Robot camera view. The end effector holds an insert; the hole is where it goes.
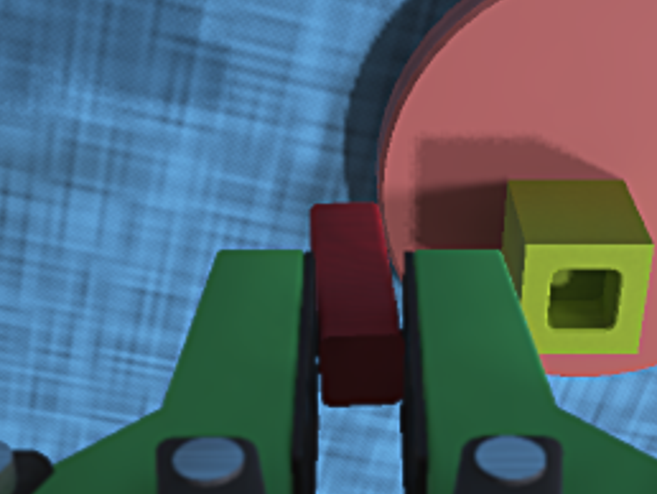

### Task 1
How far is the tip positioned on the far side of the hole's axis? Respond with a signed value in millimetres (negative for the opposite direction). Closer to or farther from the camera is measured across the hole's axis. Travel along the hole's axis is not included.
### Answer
-15
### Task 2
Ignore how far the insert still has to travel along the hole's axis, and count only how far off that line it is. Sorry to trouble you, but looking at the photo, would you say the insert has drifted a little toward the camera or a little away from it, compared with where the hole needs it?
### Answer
toward
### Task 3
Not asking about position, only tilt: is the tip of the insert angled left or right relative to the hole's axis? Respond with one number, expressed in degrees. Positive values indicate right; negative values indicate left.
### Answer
-3
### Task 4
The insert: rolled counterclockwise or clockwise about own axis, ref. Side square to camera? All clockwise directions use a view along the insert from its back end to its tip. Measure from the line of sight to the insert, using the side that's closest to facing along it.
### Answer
clockwise
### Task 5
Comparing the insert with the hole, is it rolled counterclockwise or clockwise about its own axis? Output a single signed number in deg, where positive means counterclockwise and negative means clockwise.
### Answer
+1
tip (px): [344, 234]
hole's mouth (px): [583, 300]
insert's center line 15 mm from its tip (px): [353, 303]
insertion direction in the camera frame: [-0.03, -0.56, 0.83]
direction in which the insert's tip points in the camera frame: [-0.07, -0.54, 0.84]
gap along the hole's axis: 2 mm
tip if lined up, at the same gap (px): [585, 308]
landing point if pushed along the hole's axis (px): [344, 227]
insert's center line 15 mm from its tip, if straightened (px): [346, 305]
